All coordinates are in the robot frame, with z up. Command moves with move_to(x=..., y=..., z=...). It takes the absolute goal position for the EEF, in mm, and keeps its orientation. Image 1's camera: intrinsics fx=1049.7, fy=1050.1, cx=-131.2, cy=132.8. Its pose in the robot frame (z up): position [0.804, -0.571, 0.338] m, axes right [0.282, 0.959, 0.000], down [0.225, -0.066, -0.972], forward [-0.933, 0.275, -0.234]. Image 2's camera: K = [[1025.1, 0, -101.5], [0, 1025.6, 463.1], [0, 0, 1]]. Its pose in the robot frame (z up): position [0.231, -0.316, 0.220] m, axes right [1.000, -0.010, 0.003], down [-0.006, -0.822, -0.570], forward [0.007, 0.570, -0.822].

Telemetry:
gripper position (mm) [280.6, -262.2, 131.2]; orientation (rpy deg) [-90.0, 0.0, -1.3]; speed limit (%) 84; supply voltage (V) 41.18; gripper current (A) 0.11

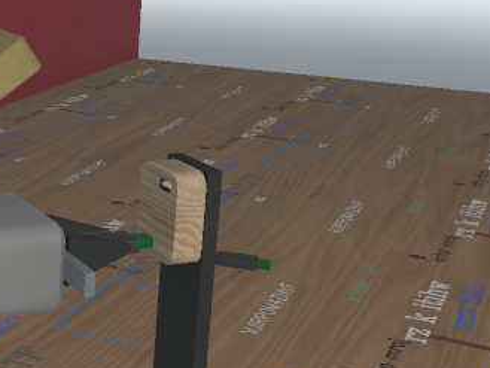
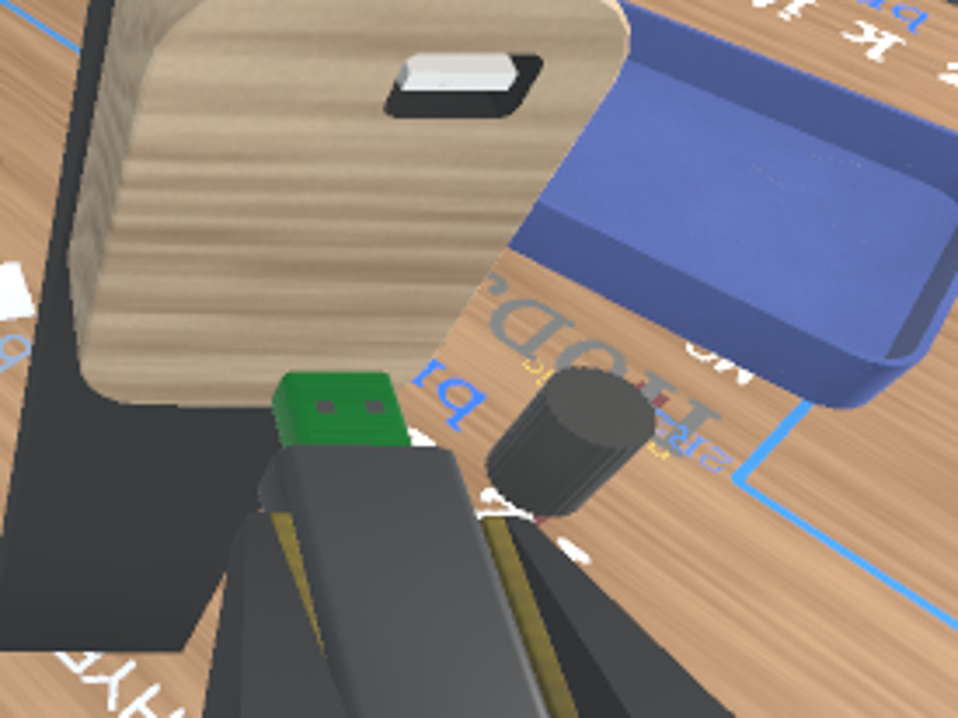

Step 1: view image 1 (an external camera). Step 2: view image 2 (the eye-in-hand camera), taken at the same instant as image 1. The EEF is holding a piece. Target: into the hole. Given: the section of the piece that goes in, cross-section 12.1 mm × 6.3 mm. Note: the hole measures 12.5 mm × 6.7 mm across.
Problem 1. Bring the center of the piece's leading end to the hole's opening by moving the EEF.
move_to(x=282.7, y=-254.7, z=165.1)
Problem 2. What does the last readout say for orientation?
[-90.0, 0.0, -1.3]
